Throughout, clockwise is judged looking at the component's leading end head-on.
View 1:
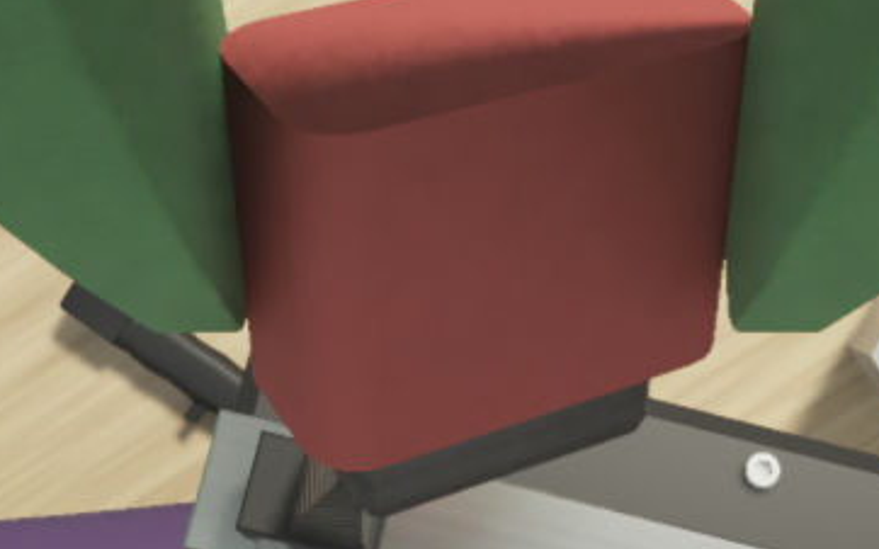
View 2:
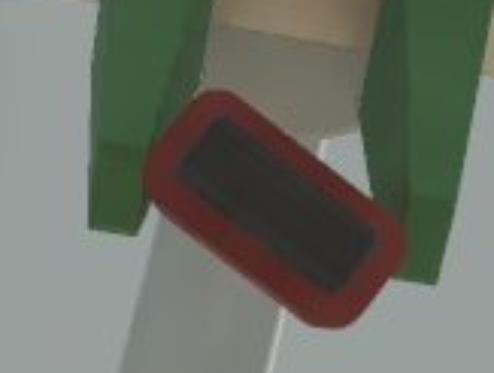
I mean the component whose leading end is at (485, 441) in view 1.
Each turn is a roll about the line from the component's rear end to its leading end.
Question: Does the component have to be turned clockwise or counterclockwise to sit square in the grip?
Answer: counterclockwise

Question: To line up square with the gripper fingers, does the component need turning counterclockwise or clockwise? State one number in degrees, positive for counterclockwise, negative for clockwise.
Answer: 28
